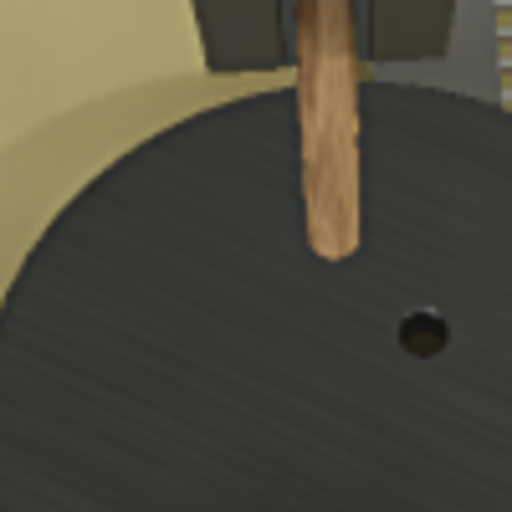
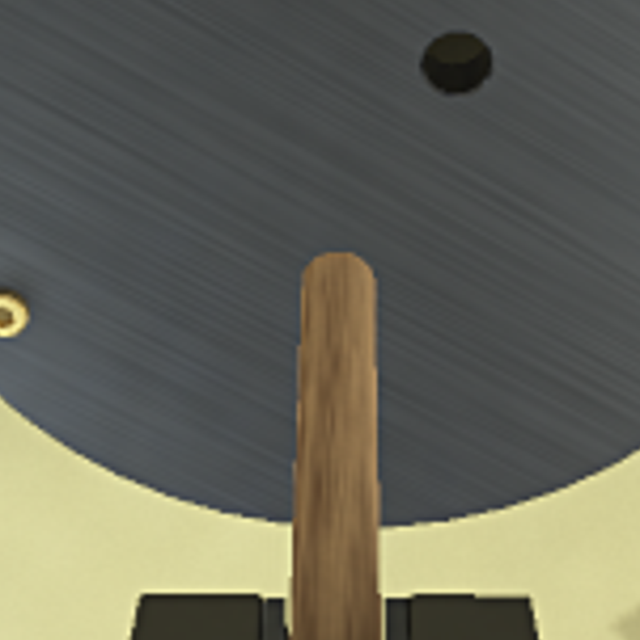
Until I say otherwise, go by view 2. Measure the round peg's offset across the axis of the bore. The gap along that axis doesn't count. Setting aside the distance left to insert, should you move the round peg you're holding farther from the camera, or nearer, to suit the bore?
Nearer

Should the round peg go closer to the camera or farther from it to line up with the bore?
Closer

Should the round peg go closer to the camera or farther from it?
Closer

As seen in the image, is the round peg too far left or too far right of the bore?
Too far left

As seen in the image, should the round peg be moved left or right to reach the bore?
Right

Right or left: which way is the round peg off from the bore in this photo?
It's off to the left.
